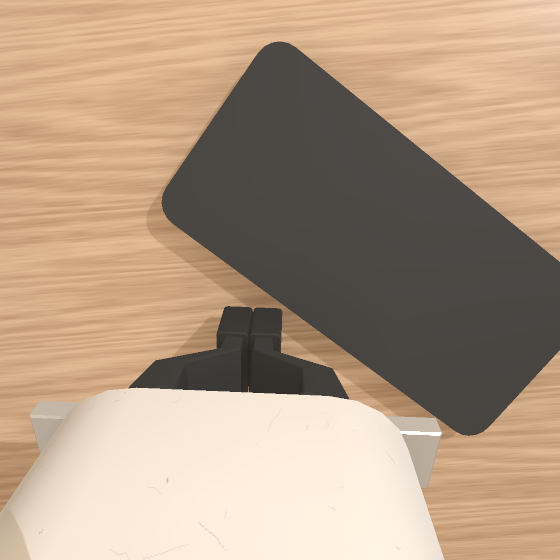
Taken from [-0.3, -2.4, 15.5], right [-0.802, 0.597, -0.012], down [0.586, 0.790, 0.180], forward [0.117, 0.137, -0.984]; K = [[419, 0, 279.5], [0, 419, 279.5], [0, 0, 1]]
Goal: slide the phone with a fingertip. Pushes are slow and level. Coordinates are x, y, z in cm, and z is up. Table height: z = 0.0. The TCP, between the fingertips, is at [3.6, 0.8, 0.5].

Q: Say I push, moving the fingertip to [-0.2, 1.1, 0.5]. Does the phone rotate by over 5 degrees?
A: No.
